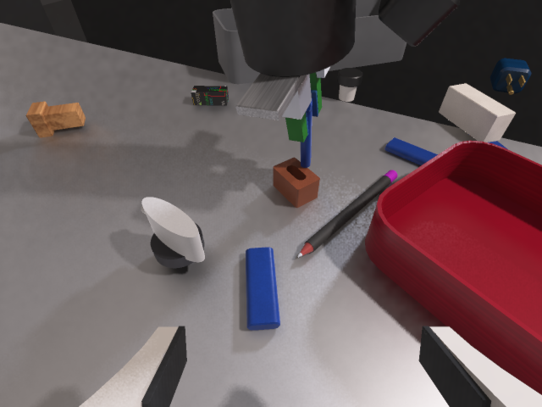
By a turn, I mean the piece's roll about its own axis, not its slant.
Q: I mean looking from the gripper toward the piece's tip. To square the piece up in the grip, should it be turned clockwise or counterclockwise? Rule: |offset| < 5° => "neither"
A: clockwise

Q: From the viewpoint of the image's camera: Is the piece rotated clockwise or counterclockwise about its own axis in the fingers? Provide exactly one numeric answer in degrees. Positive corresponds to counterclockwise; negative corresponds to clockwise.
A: +16

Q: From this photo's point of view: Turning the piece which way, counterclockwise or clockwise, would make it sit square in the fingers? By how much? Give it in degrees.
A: clockwise, 16°
